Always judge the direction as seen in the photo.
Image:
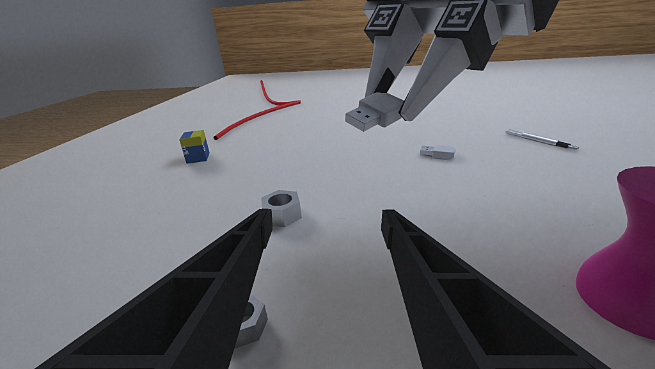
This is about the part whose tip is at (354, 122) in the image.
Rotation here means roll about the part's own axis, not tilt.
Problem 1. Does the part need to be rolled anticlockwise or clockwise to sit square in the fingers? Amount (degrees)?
anticlockwise, 13°
